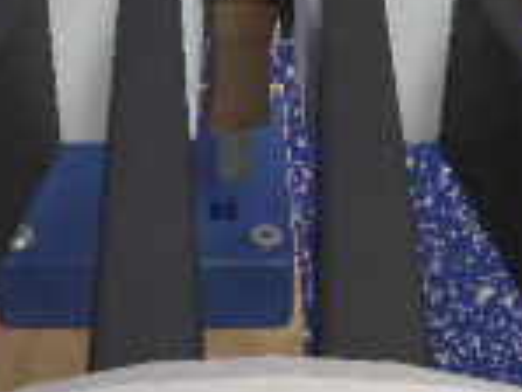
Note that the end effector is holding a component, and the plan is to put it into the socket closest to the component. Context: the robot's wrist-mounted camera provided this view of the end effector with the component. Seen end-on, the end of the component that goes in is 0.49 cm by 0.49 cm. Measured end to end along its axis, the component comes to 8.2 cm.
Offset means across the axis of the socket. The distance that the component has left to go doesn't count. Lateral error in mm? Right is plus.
2.0 mm
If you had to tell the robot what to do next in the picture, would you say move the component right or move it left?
I'd say move it left.
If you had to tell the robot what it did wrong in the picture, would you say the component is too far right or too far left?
I'd say it's too far right.
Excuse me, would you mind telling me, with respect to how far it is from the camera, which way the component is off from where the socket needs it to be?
Too near the camera
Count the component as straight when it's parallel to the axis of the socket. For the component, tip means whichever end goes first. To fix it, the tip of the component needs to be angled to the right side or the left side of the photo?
It needs to be angled to the right side.
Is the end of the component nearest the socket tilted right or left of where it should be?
left
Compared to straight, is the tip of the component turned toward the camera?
No
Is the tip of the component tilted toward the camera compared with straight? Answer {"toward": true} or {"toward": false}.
{"toward": false}
